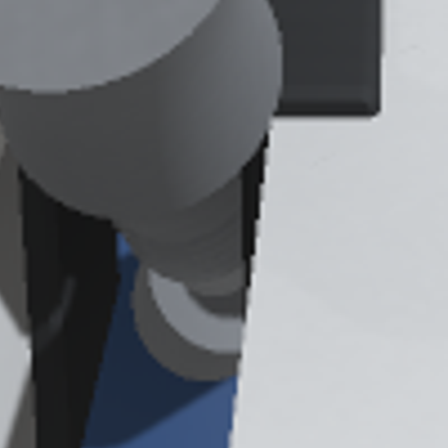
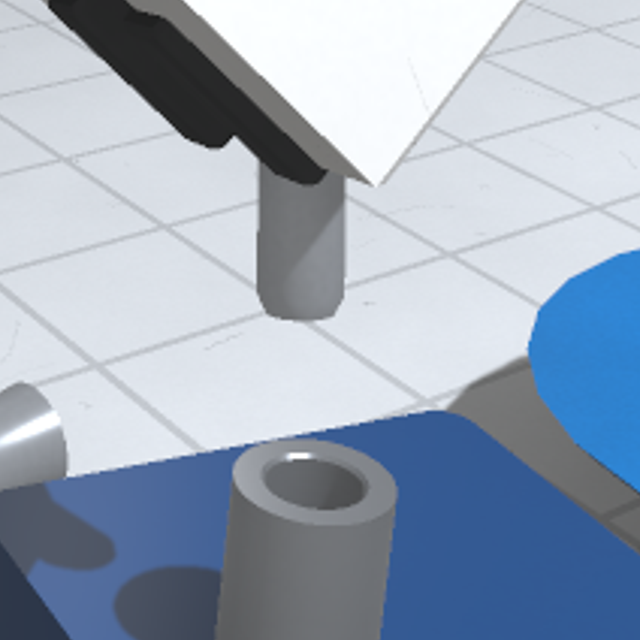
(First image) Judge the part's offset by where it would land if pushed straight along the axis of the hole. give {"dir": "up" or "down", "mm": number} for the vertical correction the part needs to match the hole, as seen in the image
{"dir": "up", "mm": 1.4}

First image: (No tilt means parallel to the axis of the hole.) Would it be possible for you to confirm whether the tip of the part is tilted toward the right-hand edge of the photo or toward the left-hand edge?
It is tilted toward the right-hand edge.

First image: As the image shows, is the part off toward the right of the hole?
No
